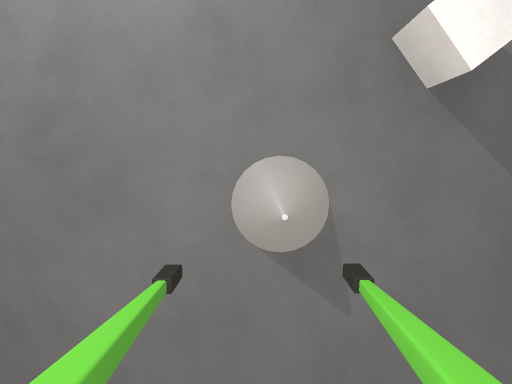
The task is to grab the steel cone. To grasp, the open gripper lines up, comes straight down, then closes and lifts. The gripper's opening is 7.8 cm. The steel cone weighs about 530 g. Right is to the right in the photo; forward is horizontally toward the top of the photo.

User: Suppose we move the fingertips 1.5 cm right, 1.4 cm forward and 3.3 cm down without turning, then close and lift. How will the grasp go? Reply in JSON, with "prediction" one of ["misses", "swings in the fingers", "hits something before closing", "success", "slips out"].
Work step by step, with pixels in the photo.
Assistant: Open fingertips: (221, 226) and (353, 225)
Their height above the table: 4.9 cm
Way in: clear.
Between the pads: nothing. They close 0.6 cm short of it.
Answer: {"prediction": "misses"}

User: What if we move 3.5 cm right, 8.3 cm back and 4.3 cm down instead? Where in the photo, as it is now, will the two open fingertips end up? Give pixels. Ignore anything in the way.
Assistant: (255, 364) and (372, 364)

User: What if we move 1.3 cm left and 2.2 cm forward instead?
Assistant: (154, 227) and (316, 226)
